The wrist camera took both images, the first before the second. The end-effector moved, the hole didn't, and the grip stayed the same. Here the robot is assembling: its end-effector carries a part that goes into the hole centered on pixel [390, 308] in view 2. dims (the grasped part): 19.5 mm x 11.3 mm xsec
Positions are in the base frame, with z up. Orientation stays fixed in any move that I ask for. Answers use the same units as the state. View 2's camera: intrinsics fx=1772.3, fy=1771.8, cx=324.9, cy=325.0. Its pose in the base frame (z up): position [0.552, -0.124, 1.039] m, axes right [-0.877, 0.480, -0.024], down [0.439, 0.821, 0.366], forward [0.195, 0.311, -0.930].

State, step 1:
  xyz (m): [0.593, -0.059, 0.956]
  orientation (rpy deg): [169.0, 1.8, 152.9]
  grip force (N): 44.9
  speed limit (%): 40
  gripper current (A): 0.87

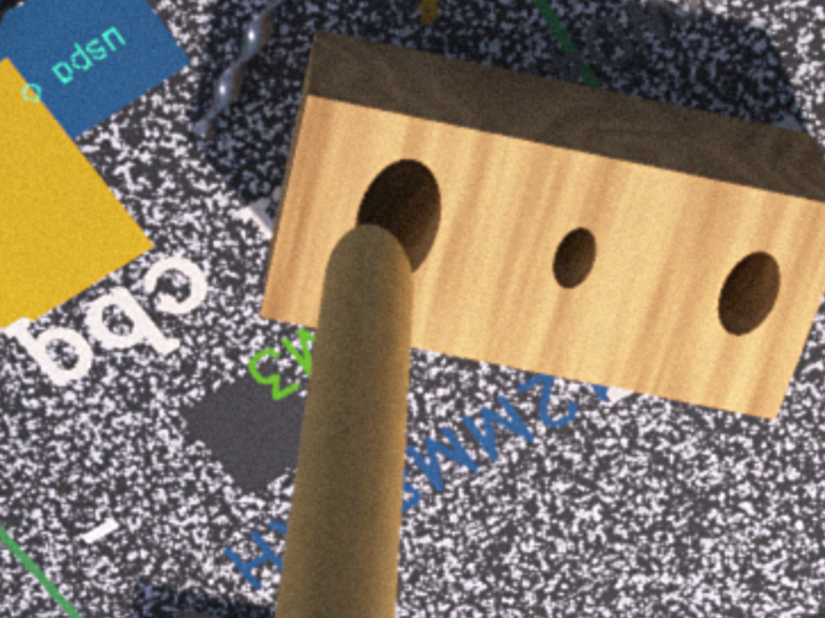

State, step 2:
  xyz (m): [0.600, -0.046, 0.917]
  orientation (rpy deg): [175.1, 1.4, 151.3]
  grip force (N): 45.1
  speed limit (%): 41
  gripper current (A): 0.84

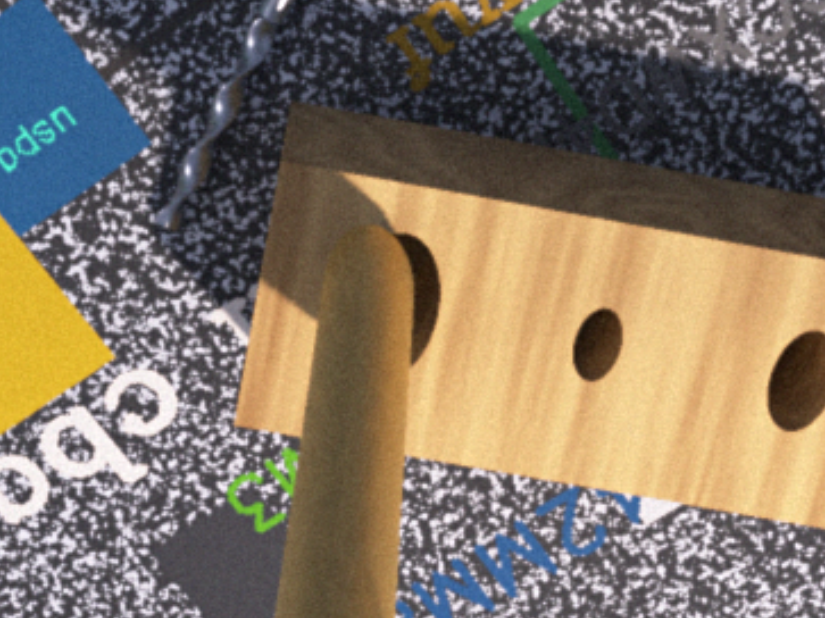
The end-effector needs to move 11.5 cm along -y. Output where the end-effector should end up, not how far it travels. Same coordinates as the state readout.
[0.600, -0.161, 0.917]

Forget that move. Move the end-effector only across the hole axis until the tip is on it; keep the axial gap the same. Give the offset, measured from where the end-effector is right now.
[-0.001, 0.004, 0.000]
